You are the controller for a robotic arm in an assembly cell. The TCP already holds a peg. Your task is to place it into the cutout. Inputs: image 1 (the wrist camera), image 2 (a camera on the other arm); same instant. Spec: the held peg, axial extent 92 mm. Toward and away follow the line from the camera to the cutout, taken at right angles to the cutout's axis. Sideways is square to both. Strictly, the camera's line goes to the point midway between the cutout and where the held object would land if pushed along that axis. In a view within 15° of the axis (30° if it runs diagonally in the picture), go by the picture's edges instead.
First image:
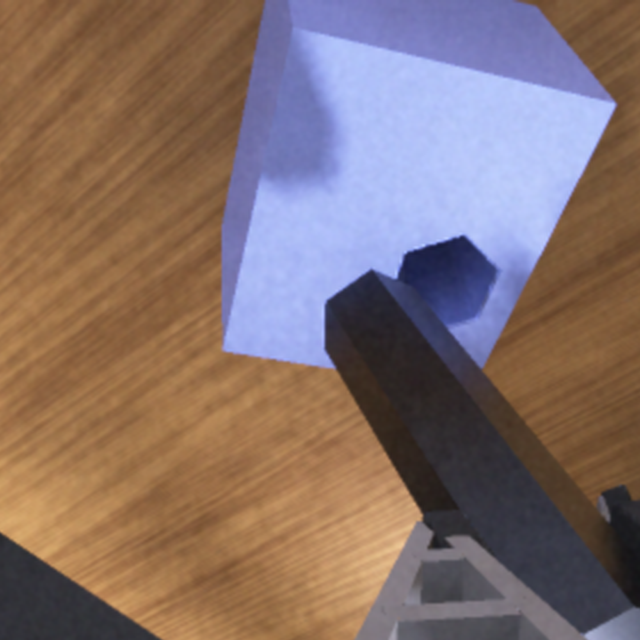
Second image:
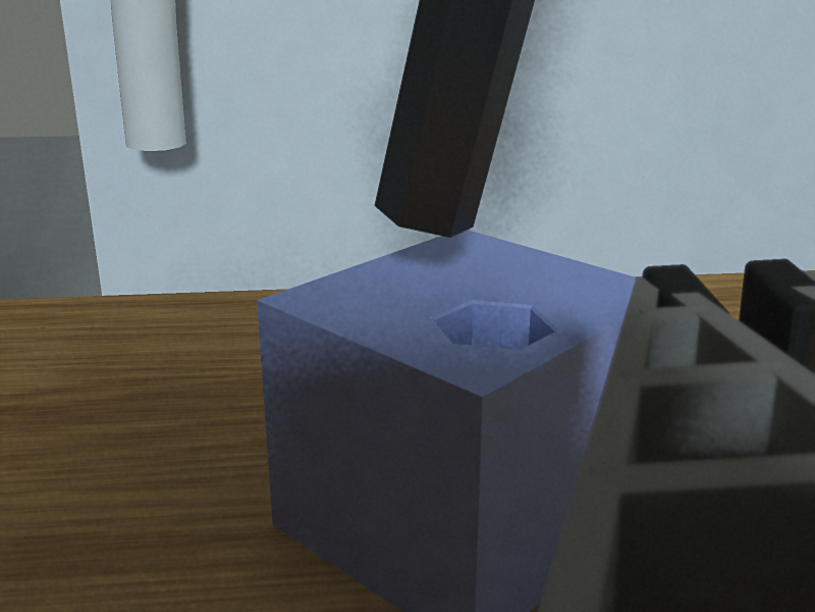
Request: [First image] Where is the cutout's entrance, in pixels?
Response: (442, 287)
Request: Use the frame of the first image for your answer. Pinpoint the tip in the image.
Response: (368, 318)
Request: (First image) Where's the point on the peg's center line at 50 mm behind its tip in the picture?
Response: (470, 464)
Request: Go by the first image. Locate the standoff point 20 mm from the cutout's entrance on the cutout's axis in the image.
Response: (459, 339)
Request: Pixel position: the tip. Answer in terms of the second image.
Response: (424, 216)
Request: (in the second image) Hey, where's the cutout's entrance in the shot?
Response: (494, 323)
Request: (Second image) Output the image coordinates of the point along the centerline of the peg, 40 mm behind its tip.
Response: (470, 27)
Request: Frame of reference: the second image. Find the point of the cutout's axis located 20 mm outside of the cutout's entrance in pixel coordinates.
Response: (497, 231)
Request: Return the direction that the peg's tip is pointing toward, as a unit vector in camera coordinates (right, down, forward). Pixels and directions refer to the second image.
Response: [-0.22, 0.88, 0.42]
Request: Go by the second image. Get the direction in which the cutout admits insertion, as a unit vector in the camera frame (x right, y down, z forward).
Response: [0.00, 0.92, 0.39]
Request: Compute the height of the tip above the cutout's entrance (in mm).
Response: 18.7 mm
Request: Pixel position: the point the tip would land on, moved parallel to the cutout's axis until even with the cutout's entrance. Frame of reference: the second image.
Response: (423, 297)
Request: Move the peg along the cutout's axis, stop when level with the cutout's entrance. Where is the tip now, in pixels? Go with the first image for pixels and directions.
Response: (357, 270)
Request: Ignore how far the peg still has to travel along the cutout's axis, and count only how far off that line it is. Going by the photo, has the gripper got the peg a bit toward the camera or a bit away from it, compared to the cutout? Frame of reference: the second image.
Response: A bit away from the camera, 13.3 mm.
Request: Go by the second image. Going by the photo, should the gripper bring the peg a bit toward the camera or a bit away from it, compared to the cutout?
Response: A bit toward the camera, 13.3 mm.
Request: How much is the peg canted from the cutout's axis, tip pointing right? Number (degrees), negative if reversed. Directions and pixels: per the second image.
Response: -12.8
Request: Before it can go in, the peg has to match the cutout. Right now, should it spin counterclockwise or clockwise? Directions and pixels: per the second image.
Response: clockwise
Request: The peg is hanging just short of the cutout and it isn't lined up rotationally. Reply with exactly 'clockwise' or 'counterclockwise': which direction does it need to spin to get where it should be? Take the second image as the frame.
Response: clockwise
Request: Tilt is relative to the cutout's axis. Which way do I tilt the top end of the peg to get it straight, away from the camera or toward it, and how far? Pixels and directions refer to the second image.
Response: Away from the camera, 1.9 degrees
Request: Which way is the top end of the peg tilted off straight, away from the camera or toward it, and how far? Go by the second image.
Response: Toward the camera, 1.9 degrees
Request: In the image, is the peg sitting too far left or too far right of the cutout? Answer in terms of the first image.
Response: Left
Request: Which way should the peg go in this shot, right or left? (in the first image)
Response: It should go right.
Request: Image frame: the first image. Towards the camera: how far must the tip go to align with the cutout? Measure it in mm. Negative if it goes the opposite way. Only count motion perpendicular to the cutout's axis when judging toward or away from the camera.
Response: -11.3
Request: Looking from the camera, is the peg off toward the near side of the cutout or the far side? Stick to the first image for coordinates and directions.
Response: Near side
